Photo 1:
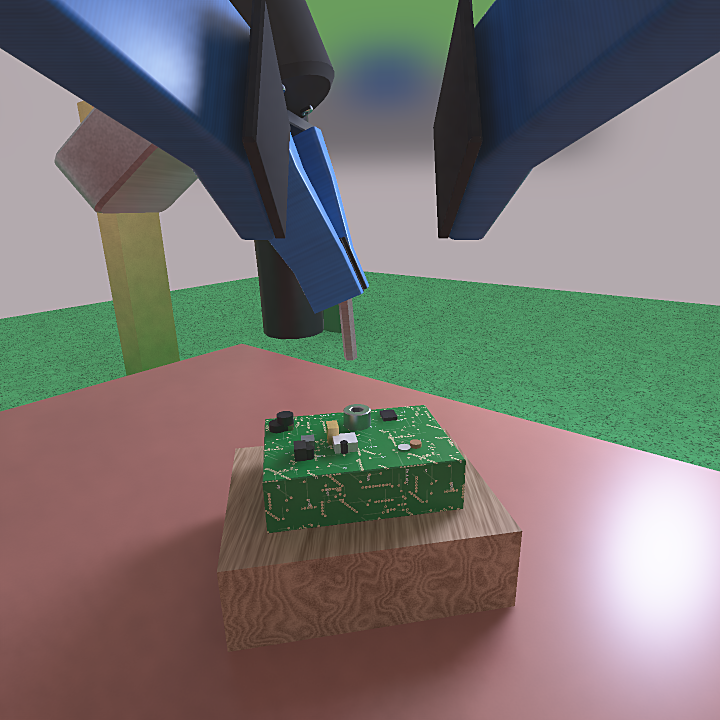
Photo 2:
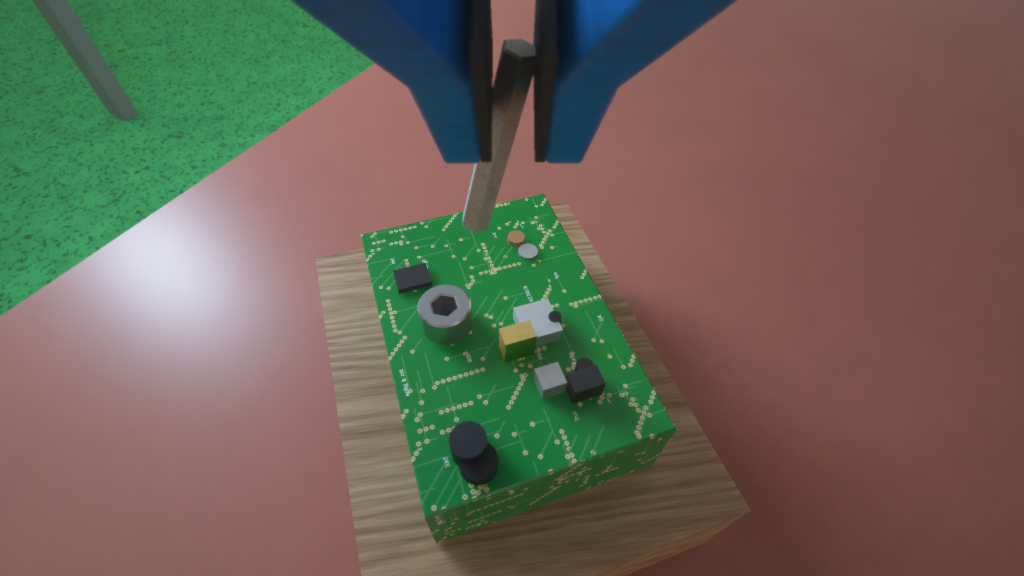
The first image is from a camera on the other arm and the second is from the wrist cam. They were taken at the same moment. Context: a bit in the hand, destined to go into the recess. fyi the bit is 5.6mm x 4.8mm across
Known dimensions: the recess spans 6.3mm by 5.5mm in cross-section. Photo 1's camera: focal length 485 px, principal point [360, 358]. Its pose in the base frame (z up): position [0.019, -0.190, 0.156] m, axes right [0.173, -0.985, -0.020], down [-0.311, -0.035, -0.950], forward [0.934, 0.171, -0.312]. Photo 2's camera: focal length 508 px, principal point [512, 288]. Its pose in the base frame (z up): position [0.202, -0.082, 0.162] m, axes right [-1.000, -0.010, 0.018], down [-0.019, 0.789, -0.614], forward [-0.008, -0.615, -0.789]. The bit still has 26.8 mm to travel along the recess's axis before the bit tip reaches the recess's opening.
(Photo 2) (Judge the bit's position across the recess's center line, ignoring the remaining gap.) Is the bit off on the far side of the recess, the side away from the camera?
No
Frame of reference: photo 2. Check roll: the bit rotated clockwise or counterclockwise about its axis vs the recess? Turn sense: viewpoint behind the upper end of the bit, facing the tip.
clockwise
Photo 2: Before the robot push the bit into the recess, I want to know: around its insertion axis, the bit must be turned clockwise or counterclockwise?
Counterclockwise
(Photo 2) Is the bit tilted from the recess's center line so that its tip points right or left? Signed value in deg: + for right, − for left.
-12.4
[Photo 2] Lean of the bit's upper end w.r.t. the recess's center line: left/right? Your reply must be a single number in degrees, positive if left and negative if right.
-12.4
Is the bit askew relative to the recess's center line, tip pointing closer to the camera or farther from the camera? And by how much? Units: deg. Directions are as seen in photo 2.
3.0° farther
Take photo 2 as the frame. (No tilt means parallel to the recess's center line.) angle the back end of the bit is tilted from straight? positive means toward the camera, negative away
+3.0°
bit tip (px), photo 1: [350, 358]
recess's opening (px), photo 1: [356, 409]
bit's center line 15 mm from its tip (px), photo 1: [347, 326]
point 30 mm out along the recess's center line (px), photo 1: [355, 345]
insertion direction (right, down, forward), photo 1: [0.02, 0.95, 0.31]
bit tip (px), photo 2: [474, 223]
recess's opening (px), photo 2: [444, 304]
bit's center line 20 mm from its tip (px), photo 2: [497, 137]
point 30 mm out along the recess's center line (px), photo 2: [430, 208]
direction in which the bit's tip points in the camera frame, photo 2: [-0.24, 0.58, 0.78]
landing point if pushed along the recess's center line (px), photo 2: [479, 306]
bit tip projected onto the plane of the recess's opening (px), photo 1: [352, 416]
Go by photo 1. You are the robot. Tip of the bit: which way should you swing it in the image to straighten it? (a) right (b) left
b
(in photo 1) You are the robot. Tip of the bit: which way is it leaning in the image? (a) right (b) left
a
